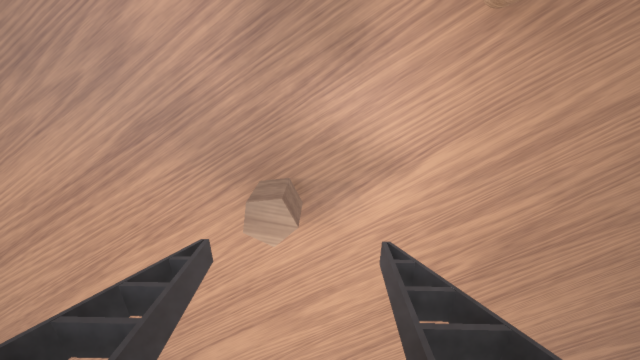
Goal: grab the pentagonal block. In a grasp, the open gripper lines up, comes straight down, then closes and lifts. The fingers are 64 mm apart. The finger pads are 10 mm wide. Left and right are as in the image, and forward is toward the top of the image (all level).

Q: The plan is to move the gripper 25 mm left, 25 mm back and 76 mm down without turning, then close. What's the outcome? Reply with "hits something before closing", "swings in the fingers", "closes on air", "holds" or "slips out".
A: holds
